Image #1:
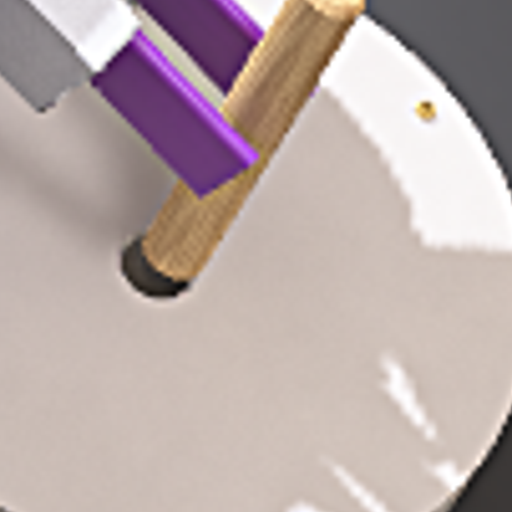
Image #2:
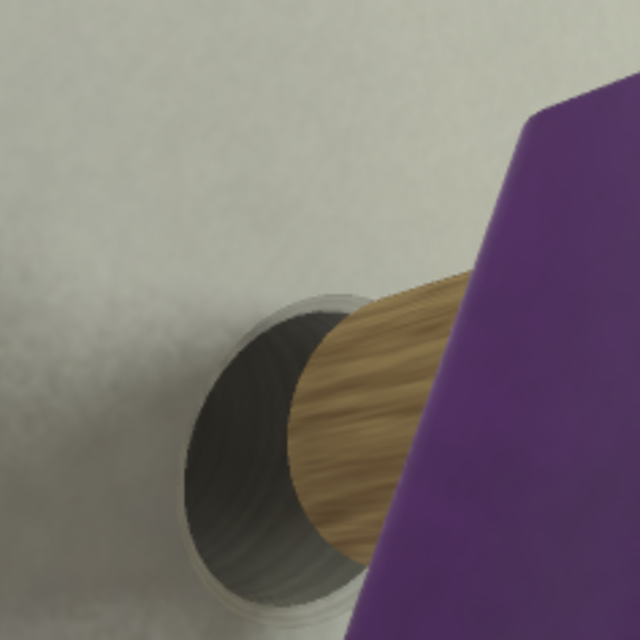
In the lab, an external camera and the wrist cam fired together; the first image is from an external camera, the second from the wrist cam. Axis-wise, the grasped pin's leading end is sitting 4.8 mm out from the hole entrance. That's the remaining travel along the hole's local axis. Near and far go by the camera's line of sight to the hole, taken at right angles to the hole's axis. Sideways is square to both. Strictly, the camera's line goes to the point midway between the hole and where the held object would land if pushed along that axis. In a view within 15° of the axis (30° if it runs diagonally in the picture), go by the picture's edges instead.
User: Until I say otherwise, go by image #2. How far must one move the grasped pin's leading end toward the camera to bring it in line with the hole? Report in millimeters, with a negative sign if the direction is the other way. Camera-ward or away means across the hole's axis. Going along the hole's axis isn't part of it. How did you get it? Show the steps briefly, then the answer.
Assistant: Image #2: tip at x=399, y=430, hole at x=322, y=456
Image #1: tip at x=171, y=257, hole at x=158, y=264
Let g be the gap along the axis, d the offset away from image #2's camera, and s the offset downward in image #2
s ≈ -1.6 mm
In image #2 it looks 3.4 mm out along the axis: 0.59 g + 0.81 d + 0.01 s = 3.4
In image #1 it looks 2.3 mm out along the axis: 0.54 g - 0.82 d - 0.18 s = 2.3
Solving: g = 4.8 mm, d = 0.7 mm
Answer: 0.7

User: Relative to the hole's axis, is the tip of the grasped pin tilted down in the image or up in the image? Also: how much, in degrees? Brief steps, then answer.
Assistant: Tip at x=399, y=430
10 mm back along its center line: x=503, y=409
If it were straight, that would be at x=535, y=443
The difference has a component of 29.5 px up in the image
At about 23.33 px/mm, that's 29.5 / 23.33 = 1.3 mm
Its rear end leans asin(1.3 / 10) = 7° that way, so its tip points down in the image
Answer: down, 7°

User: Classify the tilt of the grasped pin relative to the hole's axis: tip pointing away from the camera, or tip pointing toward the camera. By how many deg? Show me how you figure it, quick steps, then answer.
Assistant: Tip at x=399, y=430
10 mm back along its center line: x=503, y=409
If it were straight, that would be at x=535, y=443
The difference has a component of 33.0 px toward the camera
At about 16.21 px/mm, that's 33.0 / 16.21 = 2.0 mm
Its rear end leans asin(2.0 / 10) = 12° that way, so its tip points away from the camera
Answer: away, 12°

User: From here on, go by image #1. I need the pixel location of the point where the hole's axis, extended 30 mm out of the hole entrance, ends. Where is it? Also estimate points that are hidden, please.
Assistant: x=194, y=185

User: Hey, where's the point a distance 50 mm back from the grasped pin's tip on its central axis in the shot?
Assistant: x=274, y=87

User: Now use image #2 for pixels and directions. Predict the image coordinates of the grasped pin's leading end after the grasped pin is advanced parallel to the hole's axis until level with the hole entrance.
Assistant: x=341, y=424

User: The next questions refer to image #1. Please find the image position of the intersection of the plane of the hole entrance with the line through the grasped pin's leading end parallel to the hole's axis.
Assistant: x=165, y=269

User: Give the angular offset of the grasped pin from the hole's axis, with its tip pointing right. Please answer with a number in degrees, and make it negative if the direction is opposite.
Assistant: -4

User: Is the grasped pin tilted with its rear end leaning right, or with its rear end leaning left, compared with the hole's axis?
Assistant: right
